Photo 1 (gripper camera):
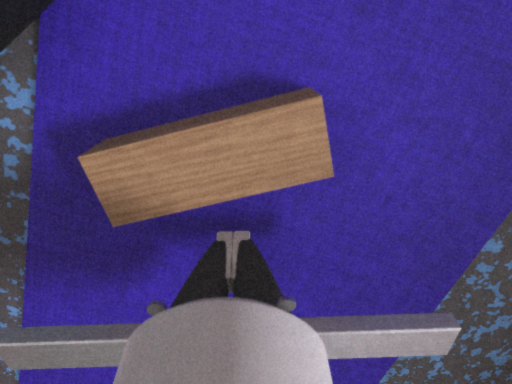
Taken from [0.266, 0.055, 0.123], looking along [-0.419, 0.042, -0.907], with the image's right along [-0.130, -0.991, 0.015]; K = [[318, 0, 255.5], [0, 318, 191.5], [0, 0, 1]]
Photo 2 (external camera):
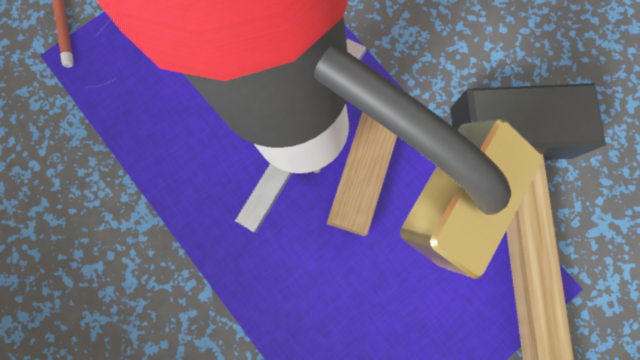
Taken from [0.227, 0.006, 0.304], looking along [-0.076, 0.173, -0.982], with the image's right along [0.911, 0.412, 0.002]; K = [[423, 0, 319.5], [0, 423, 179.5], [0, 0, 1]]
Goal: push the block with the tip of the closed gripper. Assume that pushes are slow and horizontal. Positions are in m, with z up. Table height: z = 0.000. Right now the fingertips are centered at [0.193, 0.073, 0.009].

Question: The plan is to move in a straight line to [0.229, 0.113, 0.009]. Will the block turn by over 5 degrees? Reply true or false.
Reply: true
